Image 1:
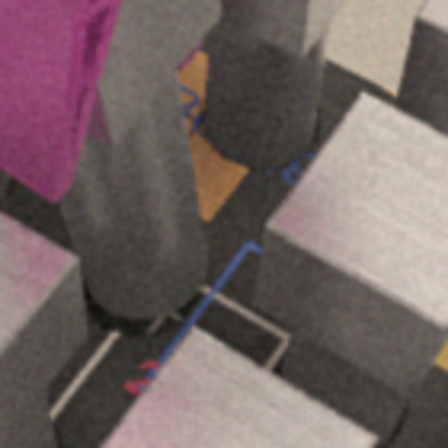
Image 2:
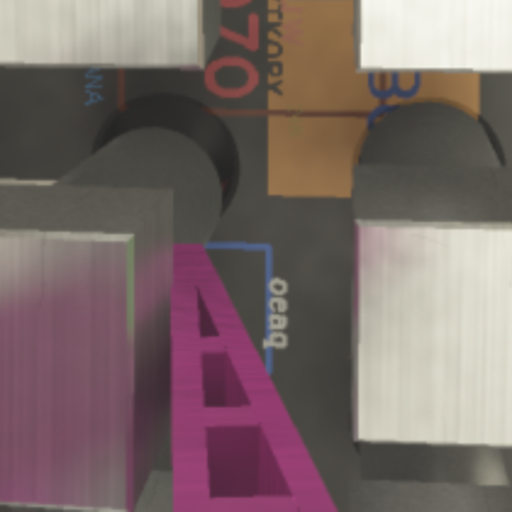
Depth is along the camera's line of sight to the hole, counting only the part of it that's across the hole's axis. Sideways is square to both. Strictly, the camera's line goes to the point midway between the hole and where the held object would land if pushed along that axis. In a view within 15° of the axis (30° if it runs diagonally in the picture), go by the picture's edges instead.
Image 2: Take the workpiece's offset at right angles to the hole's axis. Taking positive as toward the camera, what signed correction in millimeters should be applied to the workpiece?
+2.3 mm
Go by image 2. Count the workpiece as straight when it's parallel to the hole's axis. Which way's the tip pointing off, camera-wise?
Away from the camera.
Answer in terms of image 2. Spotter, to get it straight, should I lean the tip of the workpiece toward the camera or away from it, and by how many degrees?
Toward the camera, 5°
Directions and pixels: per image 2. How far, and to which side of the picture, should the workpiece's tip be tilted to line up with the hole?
5° to the left
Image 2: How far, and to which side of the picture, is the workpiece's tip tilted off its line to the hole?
5° to the right
